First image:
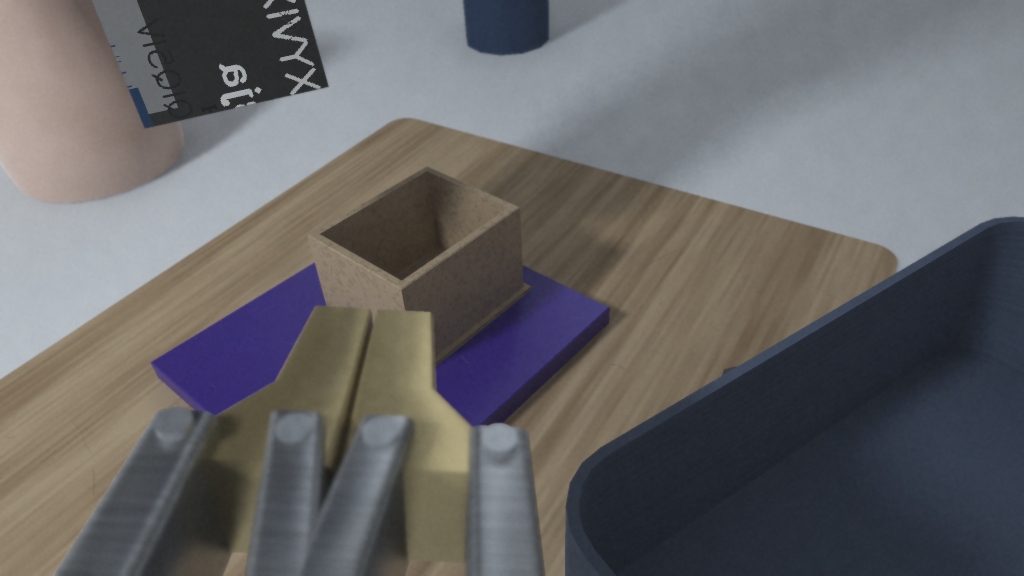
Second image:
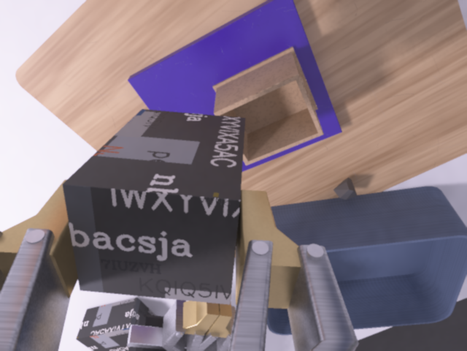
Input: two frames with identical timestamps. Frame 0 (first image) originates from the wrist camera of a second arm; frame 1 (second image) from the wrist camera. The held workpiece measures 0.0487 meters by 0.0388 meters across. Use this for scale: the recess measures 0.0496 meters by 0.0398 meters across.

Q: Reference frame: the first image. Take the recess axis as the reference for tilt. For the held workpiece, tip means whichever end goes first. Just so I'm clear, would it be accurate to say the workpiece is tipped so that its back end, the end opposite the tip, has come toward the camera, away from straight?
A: No

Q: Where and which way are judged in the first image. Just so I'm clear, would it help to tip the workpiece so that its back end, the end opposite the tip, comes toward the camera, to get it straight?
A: Yes

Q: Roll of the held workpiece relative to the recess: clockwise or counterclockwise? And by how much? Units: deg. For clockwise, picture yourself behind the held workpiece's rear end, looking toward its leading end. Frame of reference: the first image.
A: 31° clockwise

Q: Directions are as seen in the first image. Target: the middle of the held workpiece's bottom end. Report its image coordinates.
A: [240, 93]

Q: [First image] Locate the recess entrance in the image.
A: [415, 220]

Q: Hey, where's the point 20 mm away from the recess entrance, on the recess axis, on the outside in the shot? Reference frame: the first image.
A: [407, 168]

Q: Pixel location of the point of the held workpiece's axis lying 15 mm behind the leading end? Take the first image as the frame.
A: [222, 40]

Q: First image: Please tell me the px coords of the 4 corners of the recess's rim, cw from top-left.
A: [319, 233], [426, 171], [508, 207], [401, 280]

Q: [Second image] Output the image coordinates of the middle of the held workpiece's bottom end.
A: [192, 151]

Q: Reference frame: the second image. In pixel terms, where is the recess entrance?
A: [269, 124]

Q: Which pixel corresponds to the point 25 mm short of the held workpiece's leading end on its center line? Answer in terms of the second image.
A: [183, 174]

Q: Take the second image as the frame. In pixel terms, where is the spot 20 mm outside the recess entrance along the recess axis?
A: [272, 141]

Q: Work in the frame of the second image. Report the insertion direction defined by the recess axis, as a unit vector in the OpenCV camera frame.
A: [0.01, -0.63, 0.78]

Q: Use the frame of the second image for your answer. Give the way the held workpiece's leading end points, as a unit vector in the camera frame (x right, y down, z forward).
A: [0.05, -0.44, 0.90]

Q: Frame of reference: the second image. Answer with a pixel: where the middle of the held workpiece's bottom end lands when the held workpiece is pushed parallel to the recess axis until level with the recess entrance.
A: [201, 104]

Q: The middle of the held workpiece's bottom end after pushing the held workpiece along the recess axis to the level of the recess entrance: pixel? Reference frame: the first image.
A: [282, 231]
